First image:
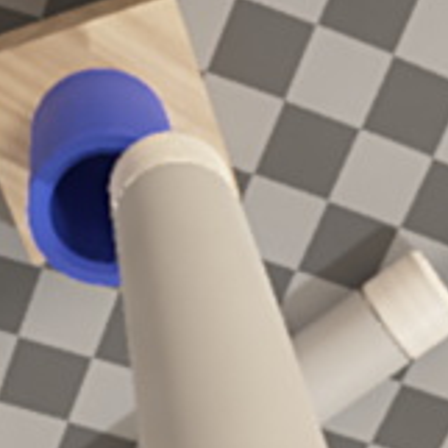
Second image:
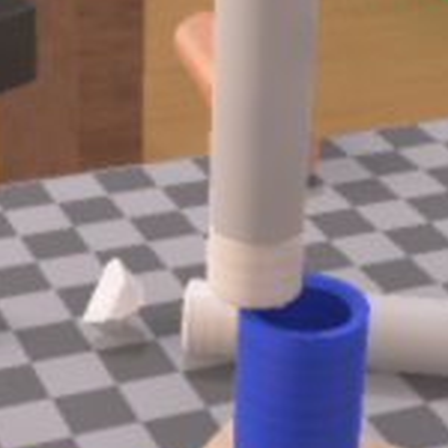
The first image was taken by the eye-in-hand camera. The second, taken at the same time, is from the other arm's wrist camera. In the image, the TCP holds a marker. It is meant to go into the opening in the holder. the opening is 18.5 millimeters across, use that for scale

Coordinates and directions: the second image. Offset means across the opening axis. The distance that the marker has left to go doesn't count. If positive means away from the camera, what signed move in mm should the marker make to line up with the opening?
-3.0 mm
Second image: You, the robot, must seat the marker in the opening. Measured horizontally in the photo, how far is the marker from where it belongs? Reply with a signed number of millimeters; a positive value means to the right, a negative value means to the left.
-9.6 mm
